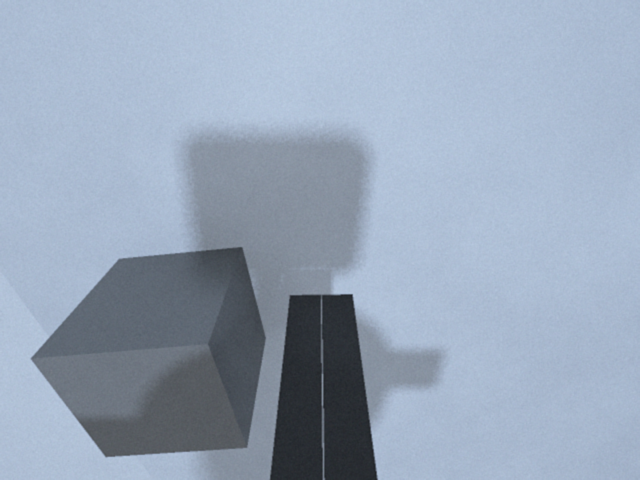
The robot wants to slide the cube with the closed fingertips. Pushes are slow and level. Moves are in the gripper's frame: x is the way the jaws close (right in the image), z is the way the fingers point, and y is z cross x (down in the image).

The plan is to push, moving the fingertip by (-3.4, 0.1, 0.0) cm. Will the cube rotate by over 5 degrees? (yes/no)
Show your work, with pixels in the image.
The push goes from (321, 313) to (186, 318).
In the image, it goes mostly left.
The center of mass is at (178, 345). Projected to the push's height, it's at (165, 373).
The push's line passes above the center of mass.
Pushing left, above the center of mass, turns it counterclockwise.
Answer: yes

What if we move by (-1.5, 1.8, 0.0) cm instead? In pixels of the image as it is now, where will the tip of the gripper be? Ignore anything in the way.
(268, 363)

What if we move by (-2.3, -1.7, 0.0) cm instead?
(215, 255)

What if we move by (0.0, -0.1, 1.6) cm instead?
(320, 272)

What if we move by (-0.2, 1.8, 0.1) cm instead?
(313, 359)

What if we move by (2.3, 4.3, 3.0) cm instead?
(382, 343)
